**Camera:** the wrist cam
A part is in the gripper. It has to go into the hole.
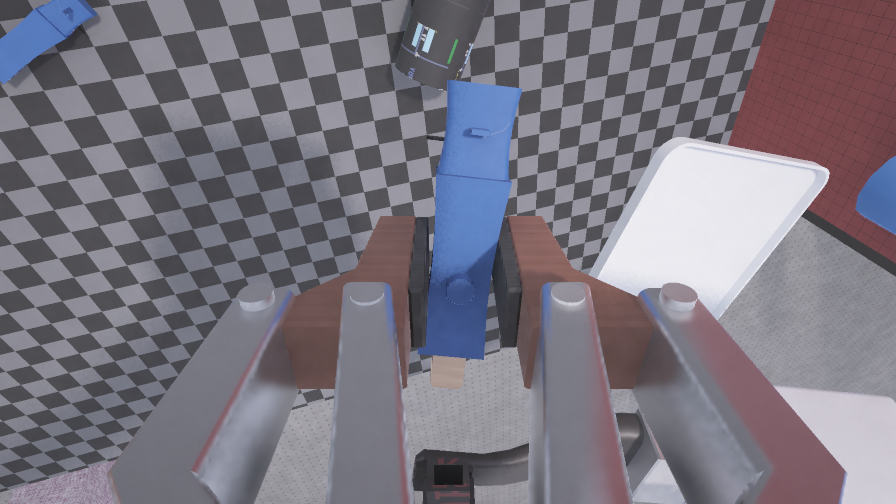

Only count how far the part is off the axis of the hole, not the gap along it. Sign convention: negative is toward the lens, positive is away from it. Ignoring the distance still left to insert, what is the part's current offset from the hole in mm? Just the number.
3.6
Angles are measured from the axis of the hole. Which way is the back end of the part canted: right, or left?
It's canted right.
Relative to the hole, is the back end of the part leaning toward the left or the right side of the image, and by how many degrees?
Toward the right side, 8 degrees
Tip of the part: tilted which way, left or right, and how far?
8° to the left
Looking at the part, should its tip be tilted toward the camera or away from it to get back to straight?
away
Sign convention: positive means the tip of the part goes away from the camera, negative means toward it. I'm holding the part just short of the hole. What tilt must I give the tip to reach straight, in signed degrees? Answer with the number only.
16
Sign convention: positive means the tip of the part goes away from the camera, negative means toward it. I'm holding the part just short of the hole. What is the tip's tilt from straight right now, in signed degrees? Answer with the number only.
-16
